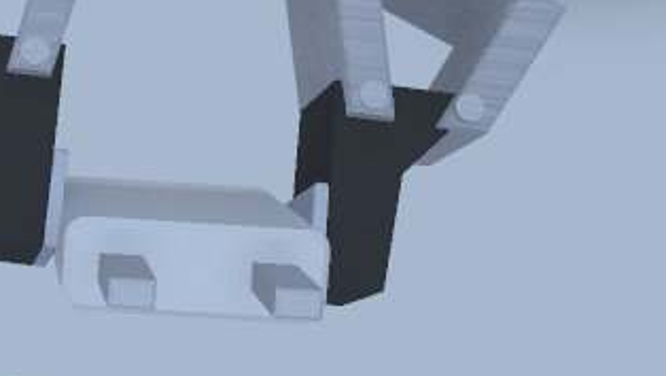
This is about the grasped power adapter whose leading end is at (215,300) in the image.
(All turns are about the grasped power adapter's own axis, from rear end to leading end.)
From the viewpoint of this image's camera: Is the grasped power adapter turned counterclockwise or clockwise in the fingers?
counterclockwise

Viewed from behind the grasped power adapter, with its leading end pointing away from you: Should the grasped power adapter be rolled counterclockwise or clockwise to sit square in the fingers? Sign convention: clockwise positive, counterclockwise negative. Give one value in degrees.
-4

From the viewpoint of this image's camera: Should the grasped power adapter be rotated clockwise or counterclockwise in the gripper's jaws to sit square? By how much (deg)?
clockwise, 4°

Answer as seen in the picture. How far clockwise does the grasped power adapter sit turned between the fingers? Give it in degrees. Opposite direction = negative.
-4
